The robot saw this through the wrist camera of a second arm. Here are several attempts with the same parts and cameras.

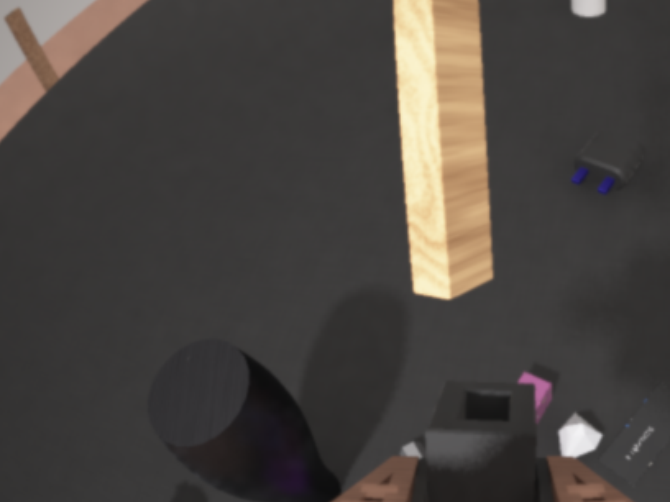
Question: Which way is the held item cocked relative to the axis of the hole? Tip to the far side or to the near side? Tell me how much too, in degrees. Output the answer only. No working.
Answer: 6° to the far side
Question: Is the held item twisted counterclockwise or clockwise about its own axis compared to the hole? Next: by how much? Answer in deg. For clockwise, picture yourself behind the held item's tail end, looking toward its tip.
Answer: 30° clockwise
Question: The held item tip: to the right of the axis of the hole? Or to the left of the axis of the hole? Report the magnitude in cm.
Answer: 0.5 cm left
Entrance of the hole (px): (485, 404)
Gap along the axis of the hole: 2.0 cm

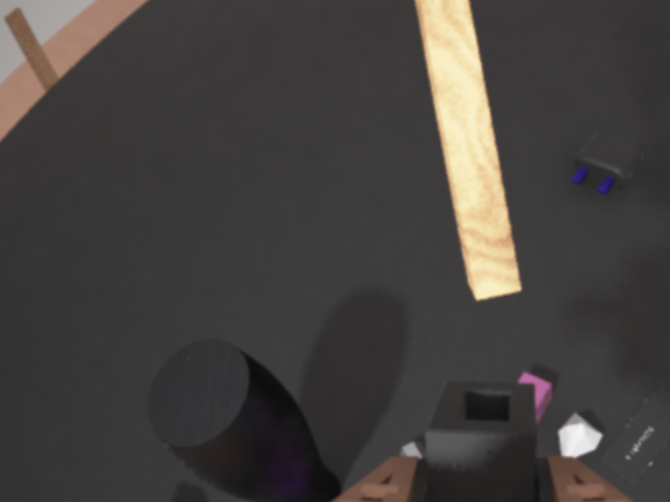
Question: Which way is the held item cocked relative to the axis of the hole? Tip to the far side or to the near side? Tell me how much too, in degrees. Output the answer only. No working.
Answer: 3° to the far side
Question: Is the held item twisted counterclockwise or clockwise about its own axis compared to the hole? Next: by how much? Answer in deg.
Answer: 11° counterclockwise
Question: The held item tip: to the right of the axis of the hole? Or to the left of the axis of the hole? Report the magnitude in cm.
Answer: 0.1 cm right
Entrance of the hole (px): (485, 404)
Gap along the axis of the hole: 2.0 cm

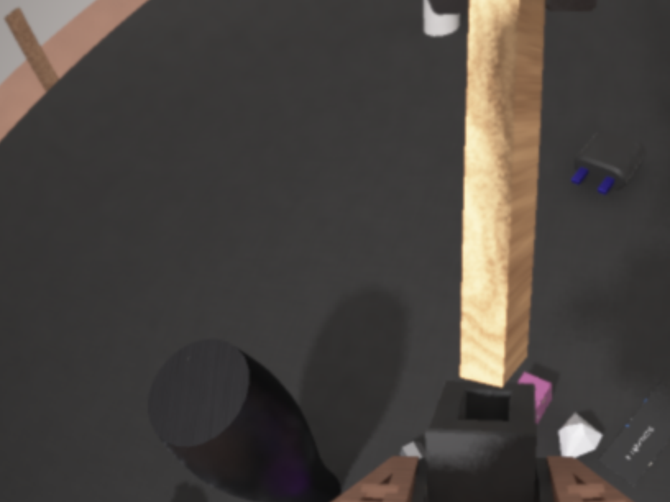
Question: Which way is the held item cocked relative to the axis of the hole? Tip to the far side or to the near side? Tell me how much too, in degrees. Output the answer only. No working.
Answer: 8° to the far side
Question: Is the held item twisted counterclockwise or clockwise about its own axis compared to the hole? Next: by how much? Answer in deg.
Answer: 19° clockwise
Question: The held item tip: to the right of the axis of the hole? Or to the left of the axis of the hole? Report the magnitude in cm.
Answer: 0.1 cm right
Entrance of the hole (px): (485, 404)
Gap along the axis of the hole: 0.7 cm

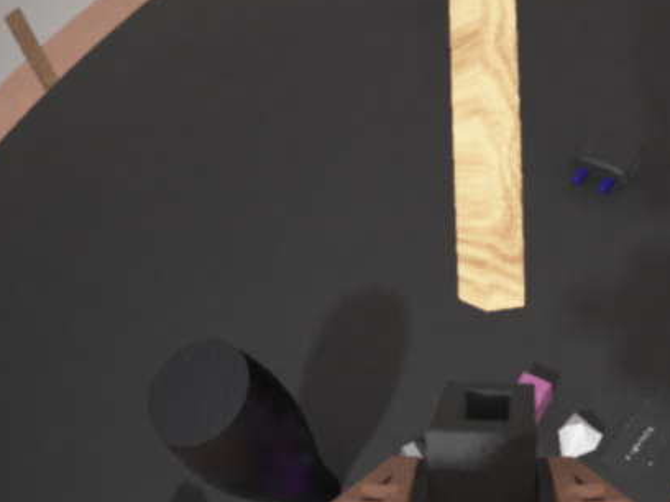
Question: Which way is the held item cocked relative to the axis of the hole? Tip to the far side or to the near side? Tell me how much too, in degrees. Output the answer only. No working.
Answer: 1° to the near side
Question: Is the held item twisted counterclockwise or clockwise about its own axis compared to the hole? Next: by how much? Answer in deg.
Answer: 30° counterclockwise
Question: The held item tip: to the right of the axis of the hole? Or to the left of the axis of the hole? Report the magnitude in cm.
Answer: 0.1 cm right
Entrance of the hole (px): (485, 404)
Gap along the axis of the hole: 1.6 cm

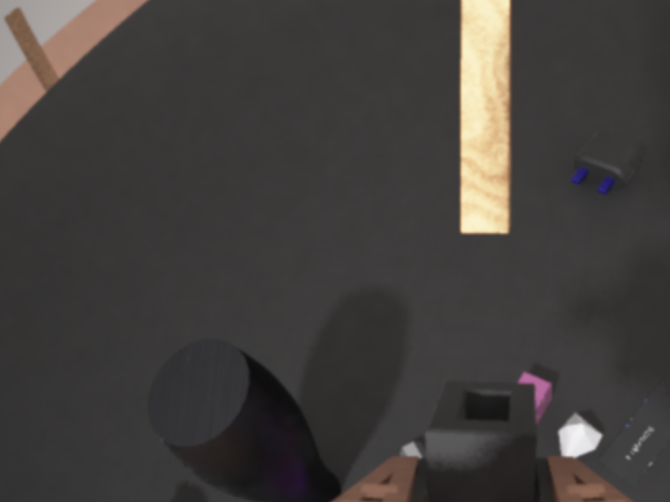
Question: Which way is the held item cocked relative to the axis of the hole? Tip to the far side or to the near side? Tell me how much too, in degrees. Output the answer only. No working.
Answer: 0°
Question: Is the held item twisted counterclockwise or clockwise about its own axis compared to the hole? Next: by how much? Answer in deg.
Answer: 0°
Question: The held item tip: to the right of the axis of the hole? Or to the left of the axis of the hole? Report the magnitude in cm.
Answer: 0.0 cm
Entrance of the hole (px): (485, 404)
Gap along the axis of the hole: 2.9 cm

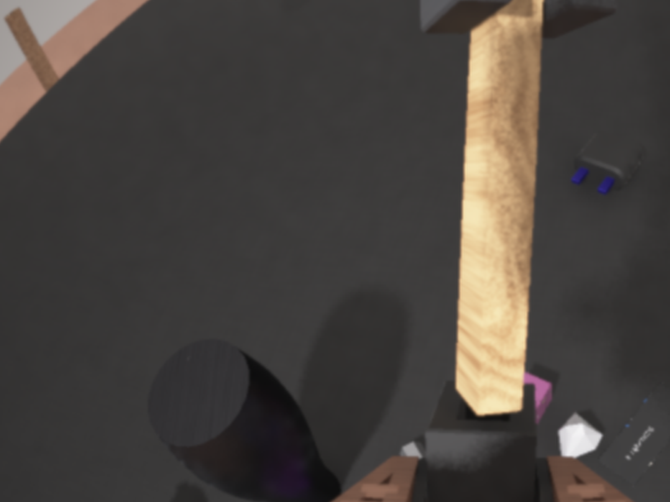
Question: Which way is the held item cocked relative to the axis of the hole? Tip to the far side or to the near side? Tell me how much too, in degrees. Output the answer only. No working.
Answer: 1° to the near side
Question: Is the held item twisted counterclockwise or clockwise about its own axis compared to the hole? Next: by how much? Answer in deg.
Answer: 23° counterclockwise
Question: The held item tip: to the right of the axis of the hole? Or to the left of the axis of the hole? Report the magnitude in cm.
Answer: 0.0 cm
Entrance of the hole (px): (485, 404)
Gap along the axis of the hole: 0.3 cm

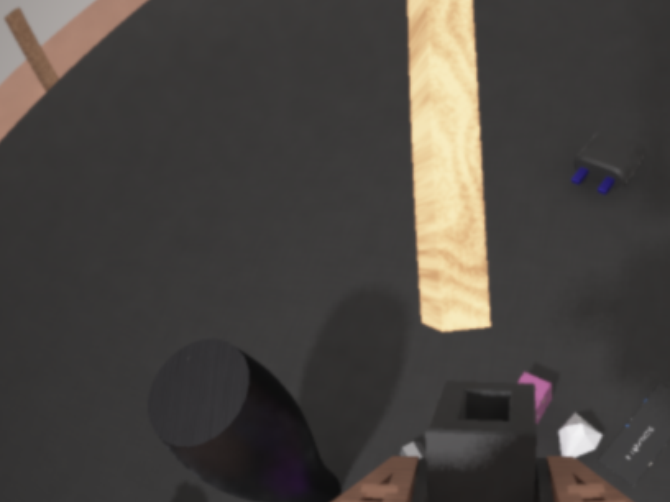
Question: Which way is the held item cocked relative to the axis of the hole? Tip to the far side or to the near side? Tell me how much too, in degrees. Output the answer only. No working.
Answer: 8° to the near side
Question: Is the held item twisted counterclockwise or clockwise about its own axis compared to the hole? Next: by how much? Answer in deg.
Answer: 24° counterclockwise
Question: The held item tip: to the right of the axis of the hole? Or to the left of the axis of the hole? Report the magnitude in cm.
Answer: 0.5 cm left
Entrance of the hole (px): (485, 404)
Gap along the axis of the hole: 1.6 cm

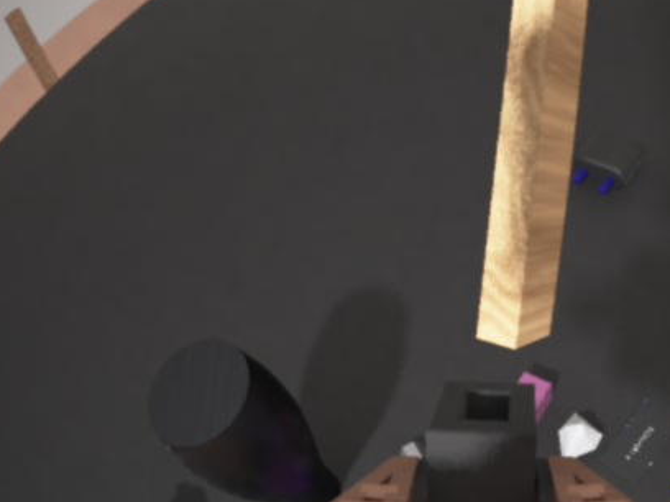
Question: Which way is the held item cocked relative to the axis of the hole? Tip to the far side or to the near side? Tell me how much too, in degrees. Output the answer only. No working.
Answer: 0°
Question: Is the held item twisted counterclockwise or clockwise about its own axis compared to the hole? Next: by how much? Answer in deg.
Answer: 29° clockwise
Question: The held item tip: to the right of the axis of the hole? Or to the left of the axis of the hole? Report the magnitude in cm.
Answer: 0.4 cm right
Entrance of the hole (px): (485, 404)
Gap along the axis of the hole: 1.2 cm
